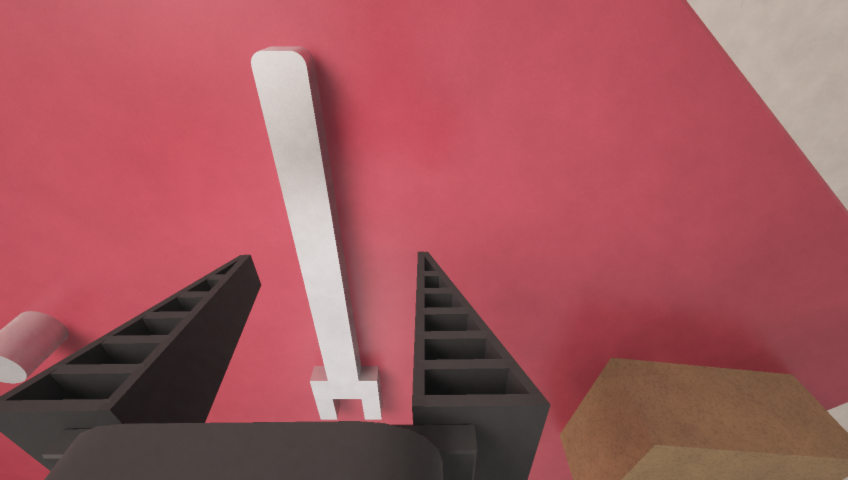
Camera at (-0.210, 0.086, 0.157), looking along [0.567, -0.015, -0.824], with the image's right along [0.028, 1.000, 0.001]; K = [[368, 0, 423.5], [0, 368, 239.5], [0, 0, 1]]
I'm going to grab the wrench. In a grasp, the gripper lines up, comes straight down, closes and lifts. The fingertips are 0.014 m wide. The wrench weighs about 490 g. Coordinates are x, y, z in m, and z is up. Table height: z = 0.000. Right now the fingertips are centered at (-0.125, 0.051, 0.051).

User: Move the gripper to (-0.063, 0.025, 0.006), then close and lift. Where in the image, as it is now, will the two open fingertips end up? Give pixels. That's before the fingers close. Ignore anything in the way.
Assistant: (271, 305) and (377, 304)

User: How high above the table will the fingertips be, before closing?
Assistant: 0.006 m

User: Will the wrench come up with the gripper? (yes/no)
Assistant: yes

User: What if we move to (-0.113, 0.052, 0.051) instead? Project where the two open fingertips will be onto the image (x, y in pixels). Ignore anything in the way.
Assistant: (267, 294) and (421, 292)

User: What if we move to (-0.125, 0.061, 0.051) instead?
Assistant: (283, 269) and (445, 266)

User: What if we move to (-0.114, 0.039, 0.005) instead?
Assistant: (272, 228) and (394, 226)
